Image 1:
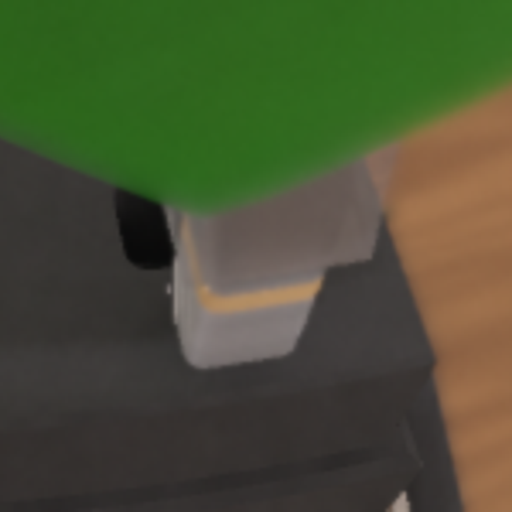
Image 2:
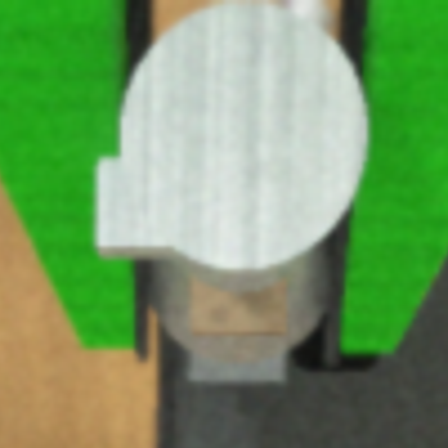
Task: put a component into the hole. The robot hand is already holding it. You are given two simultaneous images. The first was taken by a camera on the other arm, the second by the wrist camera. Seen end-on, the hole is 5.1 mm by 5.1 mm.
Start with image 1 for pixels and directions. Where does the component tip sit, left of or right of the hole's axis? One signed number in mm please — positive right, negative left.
3.3
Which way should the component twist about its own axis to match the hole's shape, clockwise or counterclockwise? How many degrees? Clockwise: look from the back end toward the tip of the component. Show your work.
Across its tip, its midline runs from (182, 328) to (276, 314)
Matched to the hole, that would run from (182, 328) to (276, 314)
So it's rolled about 0°
So: 0°
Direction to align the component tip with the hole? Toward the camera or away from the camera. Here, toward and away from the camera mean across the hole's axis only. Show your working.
Tip at (229, 321), hole at (176, 216)
Gap along the axis ≈ 0.2 mm
Pushed straight in, it lands at (229, 323)
Its miss has a component of 94.3 px toward the camera
Scale that way ≈ 19.7 px/mm
Offset = 94.3 / 19.7 = 4.8 mm
So: Away
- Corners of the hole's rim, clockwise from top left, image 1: (108, 175), (221, 162), (247, 256), (128, 272)
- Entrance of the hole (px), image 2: (336, 326)
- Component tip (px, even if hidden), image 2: (237, 344)
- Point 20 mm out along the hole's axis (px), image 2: (350, 260)
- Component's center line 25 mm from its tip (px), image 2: (239, 262)
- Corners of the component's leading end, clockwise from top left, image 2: (204, 309), (272, 310), (270, 378), (203, 378)
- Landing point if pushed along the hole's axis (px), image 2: (237, 344)
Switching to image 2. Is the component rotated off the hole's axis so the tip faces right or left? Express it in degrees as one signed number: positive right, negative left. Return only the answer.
0
